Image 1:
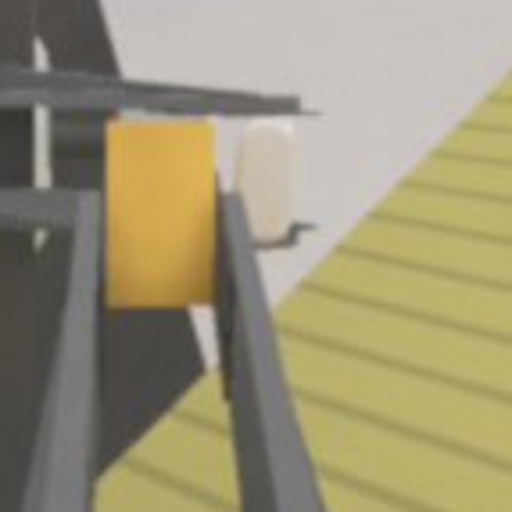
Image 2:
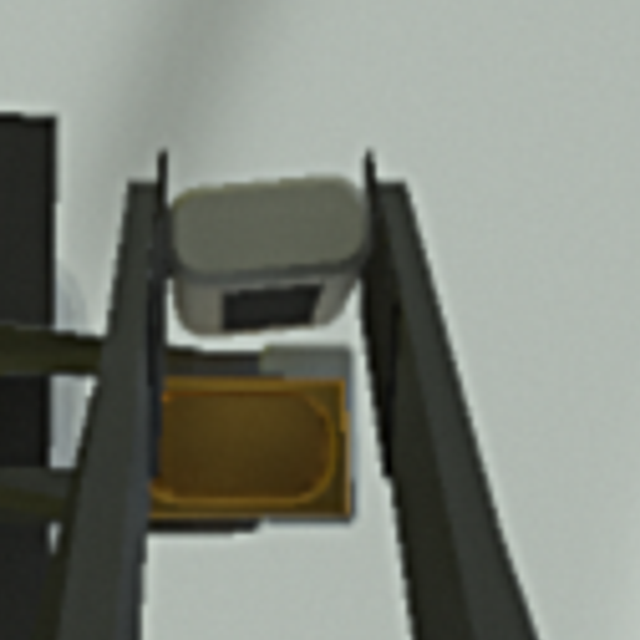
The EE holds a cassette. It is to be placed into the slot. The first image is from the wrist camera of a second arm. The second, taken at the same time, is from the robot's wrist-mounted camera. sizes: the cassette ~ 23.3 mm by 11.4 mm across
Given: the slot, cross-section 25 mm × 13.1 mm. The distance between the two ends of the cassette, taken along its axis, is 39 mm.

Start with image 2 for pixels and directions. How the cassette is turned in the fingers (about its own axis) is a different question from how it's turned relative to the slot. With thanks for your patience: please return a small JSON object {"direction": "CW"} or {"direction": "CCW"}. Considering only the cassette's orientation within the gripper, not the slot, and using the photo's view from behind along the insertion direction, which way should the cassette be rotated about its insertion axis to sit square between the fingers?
{"direction": "CW"}
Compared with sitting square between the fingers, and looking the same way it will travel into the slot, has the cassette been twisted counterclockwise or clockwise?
counterclockwise
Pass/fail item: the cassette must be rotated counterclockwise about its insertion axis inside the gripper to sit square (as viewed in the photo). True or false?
False
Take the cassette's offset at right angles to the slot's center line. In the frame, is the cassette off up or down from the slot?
up
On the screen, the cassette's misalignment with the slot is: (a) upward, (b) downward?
(a) upward
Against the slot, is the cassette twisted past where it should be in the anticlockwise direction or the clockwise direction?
anticlockwise
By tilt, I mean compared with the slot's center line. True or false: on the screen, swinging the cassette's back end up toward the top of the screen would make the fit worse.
True
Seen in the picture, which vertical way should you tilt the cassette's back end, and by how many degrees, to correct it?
Down, 7°
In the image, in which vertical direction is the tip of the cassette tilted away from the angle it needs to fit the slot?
Down
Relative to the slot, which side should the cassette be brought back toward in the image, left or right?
Left
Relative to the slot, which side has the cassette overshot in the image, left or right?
Right
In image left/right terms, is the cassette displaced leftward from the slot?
No
